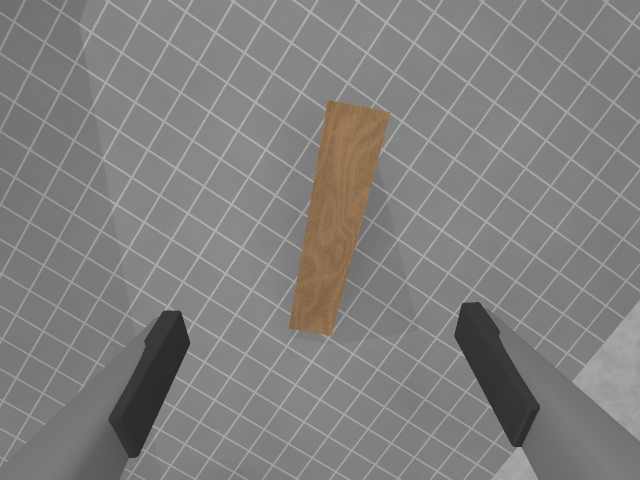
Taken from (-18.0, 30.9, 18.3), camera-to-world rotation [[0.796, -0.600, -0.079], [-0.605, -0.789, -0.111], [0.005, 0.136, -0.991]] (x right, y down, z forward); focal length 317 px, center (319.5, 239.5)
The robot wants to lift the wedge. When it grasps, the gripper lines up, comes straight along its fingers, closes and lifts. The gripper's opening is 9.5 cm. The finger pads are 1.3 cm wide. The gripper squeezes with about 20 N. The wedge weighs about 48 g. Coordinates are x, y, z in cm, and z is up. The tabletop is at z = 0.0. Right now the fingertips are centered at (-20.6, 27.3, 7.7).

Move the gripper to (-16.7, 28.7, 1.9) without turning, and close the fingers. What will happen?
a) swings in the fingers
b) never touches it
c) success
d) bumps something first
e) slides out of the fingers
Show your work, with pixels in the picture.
Open fingertips: (272, 217) and (455, 212)
Their height above the table: 1.9 cm
Way in: clear.
The fingers overlap it by 1.2 cm from their tips.
Width at the pads: 2.5 cm
Once gripped, the pads press on it head-on.
Weight: about 48 g
Center of mass: (335, 205)
The pads can hold that.
Answer: c
